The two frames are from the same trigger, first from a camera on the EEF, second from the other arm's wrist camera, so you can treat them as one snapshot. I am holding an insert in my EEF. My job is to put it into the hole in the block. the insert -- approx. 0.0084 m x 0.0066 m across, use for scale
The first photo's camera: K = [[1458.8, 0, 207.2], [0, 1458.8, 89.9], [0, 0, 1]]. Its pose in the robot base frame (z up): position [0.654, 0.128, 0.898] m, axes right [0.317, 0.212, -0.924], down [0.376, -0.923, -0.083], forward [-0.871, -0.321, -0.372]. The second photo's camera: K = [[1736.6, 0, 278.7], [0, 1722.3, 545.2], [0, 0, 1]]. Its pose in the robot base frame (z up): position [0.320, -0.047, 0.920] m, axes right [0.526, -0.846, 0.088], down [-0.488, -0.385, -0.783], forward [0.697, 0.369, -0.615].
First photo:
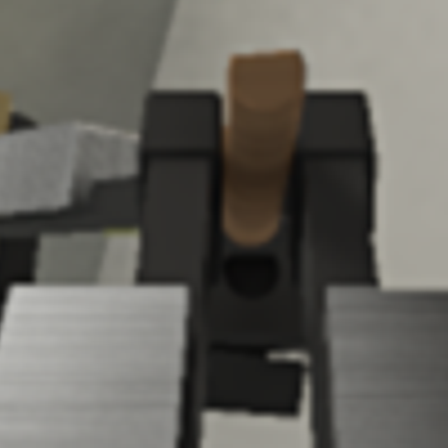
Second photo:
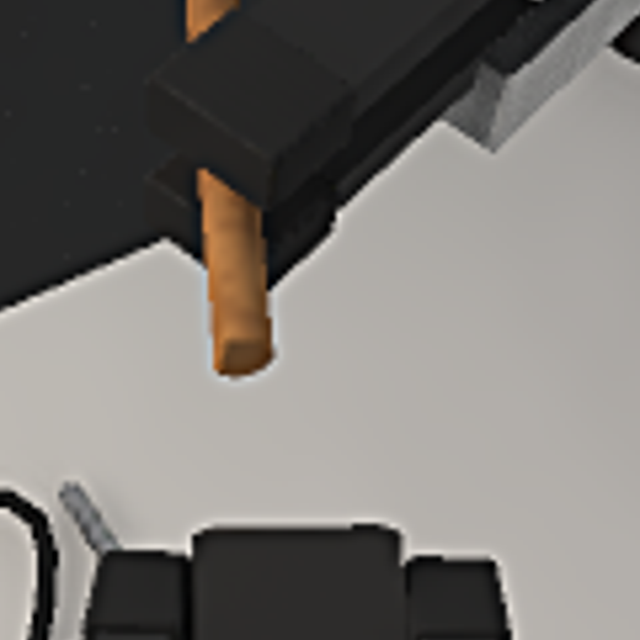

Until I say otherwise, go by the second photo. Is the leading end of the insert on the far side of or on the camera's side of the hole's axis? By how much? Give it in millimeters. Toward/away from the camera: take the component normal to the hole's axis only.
1 mm to the camera's side
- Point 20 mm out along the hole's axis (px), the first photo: (251, 251)
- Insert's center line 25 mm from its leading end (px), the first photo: (255, 177)
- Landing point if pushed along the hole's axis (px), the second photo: (248, 565)
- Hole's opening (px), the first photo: (251, 270)
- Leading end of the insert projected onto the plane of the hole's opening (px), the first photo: (251, 248)
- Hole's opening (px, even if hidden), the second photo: (281, 566)
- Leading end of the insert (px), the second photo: (239, 359)
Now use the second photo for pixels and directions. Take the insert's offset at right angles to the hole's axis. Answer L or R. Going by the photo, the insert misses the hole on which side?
L
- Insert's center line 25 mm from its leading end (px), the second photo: (225, 198)
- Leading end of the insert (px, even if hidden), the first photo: (250, 217)
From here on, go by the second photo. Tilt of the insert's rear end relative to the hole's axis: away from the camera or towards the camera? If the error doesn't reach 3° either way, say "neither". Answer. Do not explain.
neither
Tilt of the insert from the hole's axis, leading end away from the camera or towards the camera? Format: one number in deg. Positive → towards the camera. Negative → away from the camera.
1
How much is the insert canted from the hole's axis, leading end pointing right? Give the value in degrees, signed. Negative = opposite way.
2
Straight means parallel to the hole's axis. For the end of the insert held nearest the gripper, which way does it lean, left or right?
left
